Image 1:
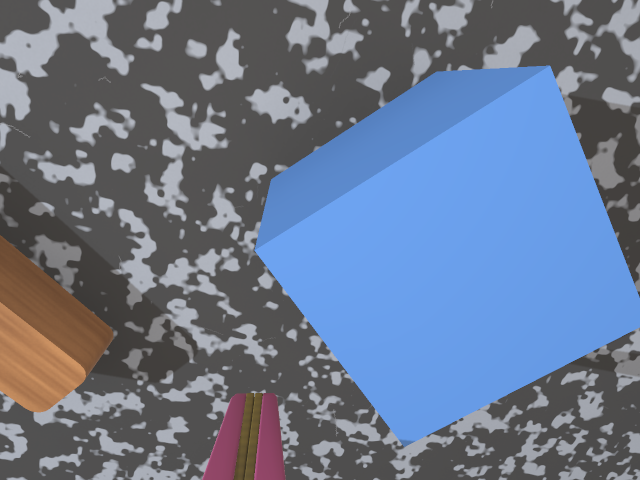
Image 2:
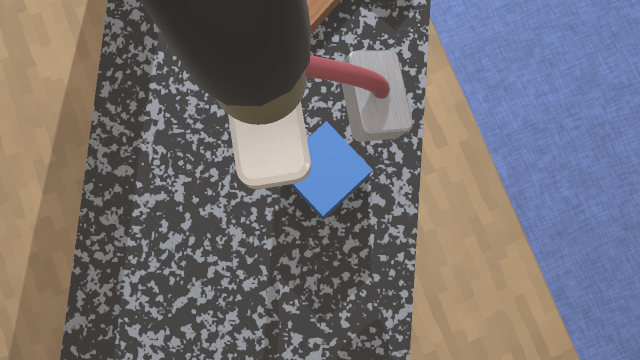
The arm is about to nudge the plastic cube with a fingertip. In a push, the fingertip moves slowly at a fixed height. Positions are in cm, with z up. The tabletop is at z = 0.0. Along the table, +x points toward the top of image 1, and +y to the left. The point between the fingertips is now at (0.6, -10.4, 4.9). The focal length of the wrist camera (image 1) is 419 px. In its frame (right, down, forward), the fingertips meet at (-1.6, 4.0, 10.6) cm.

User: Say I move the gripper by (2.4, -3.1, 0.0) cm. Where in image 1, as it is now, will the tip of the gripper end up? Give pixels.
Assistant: (380, 311)

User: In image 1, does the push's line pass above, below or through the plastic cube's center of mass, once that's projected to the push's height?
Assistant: Through it

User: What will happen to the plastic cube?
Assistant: It slides along with almost no turn.
